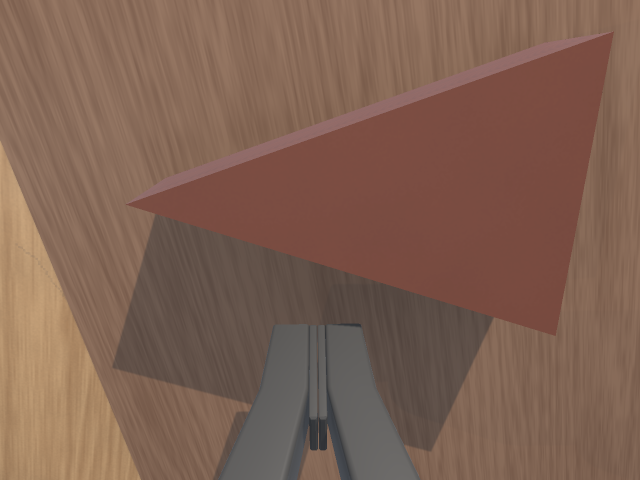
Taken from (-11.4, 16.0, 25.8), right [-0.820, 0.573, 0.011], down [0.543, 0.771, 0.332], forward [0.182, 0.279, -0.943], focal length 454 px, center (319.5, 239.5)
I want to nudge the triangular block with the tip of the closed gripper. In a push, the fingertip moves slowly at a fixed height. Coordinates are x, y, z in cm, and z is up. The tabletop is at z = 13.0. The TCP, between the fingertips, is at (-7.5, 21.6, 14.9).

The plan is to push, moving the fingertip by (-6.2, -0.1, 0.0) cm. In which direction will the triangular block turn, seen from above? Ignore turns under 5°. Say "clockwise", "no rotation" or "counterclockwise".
counterclockwise
